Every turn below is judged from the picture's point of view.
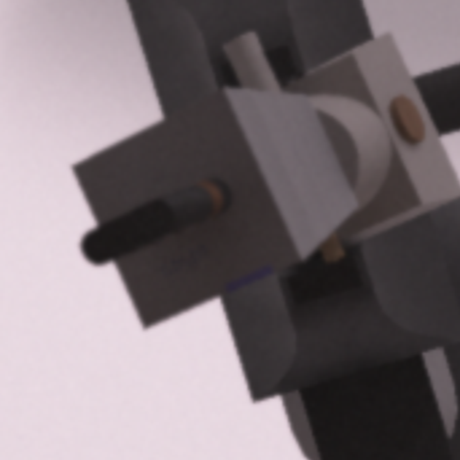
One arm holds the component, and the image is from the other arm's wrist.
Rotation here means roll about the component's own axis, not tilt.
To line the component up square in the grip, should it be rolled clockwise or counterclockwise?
Clockwise
